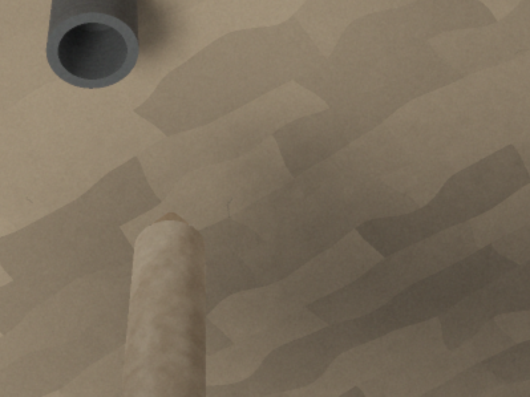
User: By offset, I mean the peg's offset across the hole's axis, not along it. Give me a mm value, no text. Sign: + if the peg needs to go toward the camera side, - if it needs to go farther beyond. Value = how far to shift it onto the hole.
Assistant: 13.8
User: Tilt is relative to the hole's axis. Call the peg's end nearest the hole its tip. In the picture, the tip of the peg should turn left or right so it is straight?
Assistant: left
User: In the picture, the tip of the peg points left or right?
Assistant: right
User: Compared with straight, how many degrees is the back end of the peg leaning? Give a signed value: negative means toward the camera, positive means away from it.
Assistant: -3°
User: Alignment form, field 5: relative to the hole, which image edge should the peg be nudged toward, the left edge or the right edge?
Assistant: Left edge
